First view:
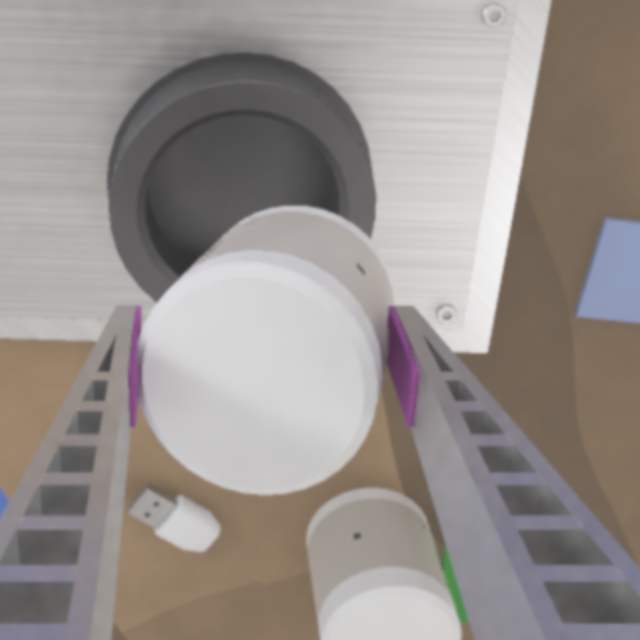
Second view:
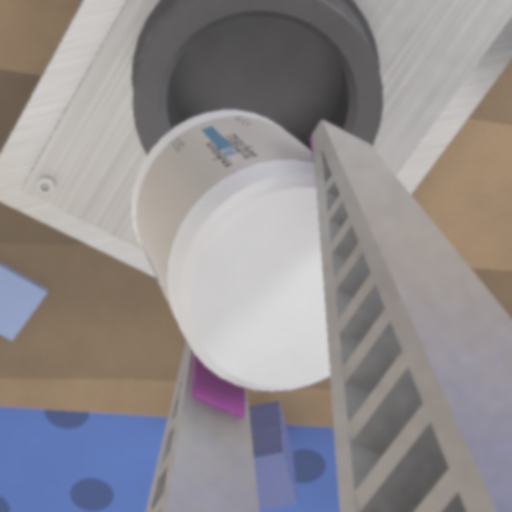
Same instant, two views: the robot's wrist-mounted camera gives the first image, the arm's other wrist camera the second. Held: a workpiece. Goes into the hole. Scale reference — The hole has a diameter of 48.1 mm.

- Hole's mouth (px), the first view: (242,213)
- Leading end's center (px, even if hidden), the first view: (298,300)
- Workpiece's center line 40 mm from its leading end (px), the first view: (261,365)
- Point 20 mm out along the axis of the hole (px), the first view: (246,246)
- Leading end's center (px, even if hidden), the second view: (221,197)
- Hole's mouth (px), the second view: (258,106)
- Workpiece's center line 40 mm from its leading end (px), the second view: (276,267)
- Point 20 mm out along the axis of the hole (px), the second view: (260,139)
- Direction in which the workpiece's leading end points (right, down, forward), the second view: [-0.27, -0.23, 0.94]
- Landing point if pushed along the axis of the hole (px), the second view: (221,130)
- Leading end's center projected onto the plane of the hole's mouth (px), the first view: (284,232)

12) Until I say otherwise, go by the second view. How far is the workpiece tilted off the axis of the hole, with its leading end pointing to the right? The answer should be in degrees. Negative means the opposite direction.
-15.6

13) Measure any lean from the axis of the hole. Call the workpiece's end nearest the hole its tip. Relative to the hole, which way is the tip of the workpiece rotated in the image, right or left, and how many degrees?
Left, 15.6 degrees

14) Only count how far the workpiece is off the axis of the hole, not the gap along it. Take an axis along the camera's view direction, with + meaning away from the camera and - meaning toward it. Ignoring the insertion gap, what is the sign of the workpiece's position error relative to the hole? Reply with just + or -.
+

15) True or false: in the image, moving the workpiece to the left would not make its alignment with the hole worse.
False

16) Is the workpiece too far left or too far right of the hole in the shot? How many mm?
Left, 9.7 mm

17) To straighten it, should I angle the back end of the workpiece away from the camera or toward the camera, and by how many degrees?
Away from the camera, 8.3 degrees

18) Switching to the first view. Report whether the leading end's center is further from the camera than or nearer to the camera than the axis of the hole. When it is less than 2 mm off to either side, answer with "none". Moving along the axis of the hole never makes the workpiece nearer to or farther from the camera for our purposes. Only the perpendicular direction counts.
Further

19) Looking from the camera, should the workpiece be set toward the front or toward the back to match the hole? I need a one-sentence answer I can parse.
It should be set toward the front.
